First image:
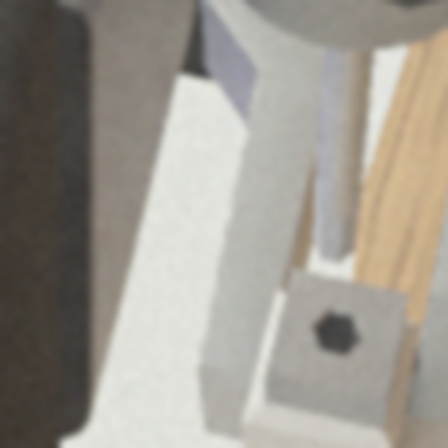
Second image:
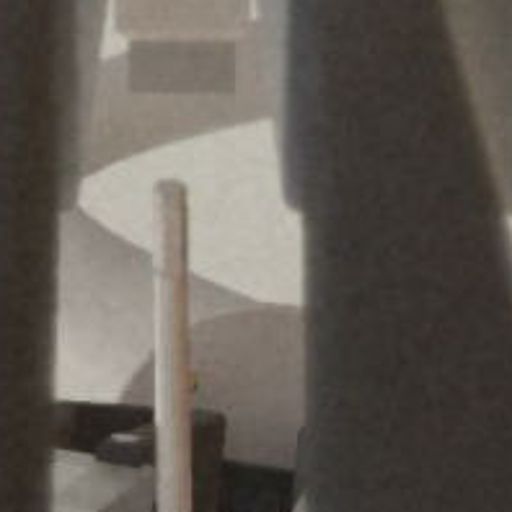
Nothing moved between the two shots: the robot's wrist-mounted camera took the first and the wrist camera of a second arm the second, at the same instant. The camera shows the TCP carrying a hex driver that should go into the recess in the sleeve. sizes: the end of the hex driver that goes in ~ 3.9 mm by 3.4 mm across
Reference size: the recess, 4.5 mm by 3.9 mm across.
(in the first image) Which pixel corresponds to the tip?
x=334, y=244
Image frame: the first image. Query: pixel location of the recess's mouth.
x=337, y=331
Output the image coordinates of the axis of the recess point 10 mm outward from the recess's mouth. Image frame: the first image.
x=343, y=274
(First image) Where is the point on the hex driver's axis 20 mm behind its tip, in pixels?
x=342, y=143
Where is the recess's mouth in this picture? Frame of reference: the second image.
x=181, y=74
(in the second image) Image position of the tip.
x=169, y=186
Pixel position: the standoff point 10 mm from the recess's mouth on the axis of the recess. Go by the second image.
x=181, y=163
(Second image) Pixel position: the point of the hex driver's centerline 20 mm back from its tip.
x=172, y=345
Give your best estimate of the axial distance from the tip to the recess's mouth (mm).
11.9
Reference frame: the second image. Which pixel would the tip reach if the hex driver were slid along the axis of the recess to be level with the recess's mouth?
x=170, y=80
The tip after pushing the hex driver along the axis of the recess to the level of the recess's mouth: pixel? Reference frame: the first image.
x=328, y=313
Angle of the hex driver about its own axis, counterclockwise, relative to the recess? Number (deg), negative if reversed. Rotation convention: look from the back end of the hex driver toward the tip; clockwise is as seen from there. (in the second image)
-5
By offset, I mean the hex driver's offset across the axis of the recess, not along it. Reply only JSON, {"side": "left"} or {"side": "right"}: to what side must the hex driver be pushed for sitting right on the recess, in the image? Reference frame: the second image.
{"side": "right"}
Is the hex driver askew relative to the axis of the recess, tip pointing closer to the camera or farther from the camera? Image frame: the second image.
Closer
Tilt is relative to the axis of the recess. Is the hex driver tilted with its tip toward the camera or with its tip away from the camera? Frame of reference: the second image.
It's tilted 8° with its tip toward the camera.
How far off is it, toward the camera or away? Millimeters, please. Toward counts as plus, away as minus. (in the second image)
+1.6 mm
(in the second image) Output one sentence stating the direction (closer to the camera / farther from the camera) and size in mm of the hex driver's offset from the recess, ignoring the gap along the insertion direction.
The hex driver is 1.6 mm closer to the camera.
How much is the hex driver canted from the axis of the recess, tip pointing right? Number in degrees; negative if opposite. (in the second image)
-1
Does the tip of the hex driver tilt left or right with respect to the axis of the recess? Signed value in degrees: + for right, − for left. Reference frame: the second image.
-1
